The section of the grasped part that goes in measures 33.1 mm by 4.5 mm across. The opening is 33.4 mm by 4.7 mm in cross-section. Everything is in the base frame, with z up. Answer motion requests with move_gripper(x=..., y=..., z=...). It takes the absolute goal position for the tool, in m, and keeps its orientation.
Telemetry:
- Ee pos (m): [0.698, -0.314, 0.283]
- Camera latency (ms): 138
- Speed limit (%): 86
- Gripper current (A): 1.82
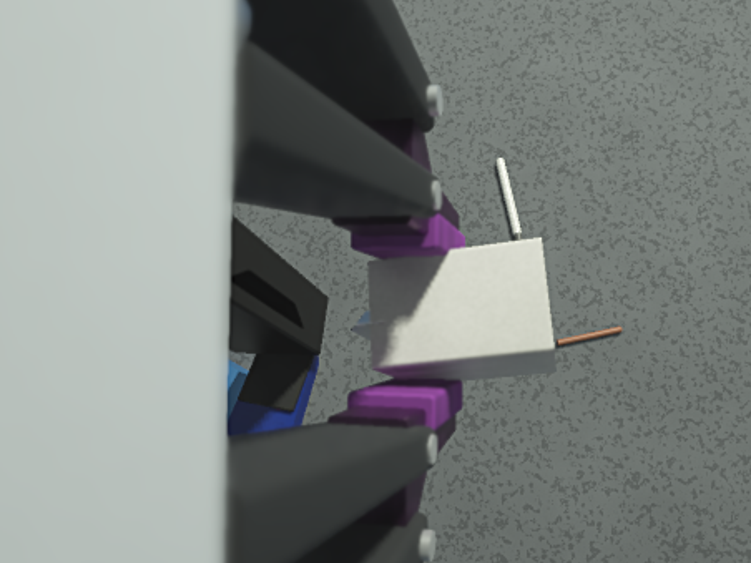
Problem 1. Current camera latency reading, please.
138 ms
